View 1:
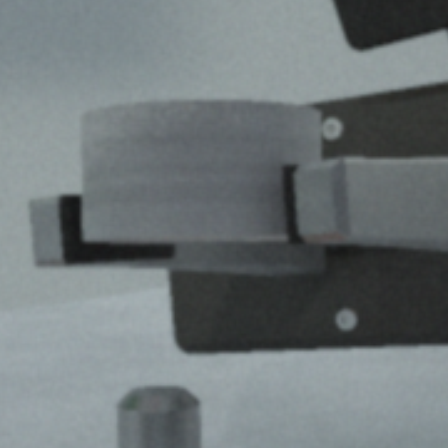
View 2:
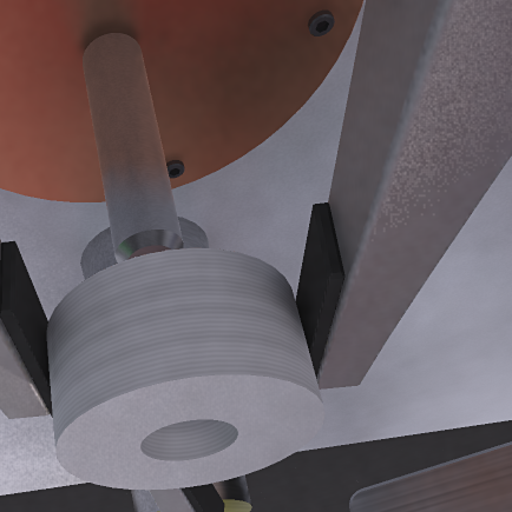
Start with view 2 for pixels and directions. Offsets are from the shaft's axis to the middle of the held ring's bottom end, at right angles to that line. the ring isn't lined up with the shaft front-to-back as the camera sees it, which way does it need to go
back, away from the camera

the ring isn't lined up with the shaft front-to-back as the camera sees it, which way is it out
forward, toward the camera

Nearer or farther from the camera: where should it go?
farther

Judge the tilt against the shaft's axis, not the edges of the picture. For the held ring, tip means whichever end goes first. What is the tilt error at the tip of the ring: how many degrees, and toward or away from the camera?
3° away from the camera

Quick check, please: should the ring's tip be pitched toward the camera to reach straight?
Yes

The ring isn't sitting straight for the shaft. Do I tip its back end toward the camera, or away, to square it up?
Away
